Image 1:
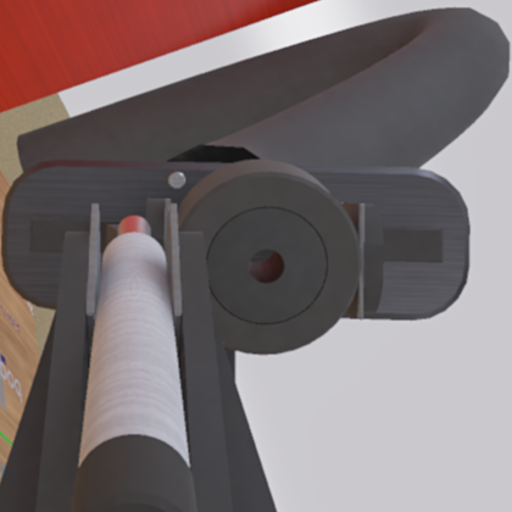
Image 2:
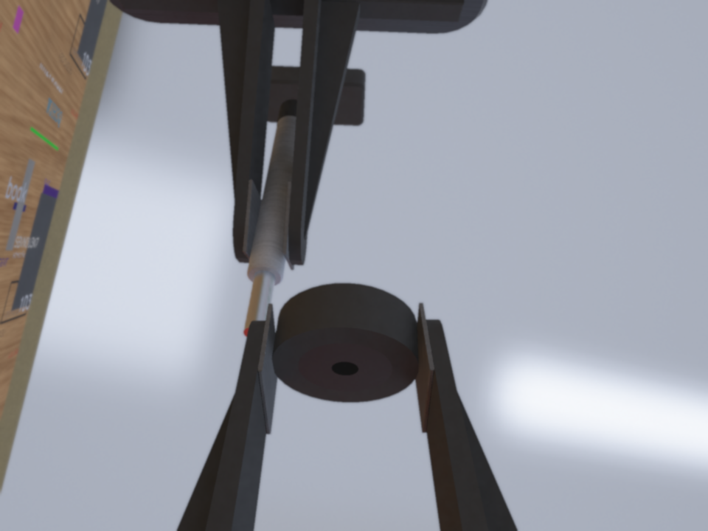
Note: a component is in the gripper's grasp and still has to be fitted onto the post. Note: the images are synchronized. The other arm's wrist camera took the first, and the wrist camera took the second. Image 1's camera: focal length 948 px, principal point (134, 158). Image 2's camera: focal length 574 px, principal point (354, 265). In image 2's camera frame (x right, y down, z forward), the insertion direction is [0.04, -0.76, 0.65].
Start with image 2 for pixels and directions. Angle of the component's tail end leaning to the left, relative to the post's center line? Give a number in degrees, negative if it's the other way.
0
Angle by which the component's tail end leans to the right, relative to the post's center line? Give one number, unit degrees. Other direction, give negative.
0
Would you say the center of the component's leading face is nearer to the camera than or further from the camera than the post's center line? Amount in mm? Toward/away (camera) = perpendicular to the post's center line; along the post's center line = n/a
nearer, 10 mm
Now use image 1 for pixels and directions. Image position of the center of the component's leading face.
(266, 266)
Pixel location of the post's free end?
(134, 231)
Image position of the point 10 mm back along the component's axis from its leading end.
(259, 251)
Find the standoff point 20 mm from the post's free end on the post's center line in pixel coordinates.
(134, 207)
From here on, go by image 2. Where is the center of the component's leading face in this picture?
(347, 323)
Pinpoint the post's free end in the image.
(254, 333)
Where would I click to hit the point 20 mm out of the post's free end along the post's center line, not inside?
(242, 401)
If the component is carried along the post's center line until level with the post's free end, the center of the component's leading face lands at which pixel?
(347, 323)
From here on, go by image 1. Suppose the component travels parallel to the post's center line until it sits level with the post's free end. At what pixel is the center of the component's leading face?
(266, 266)
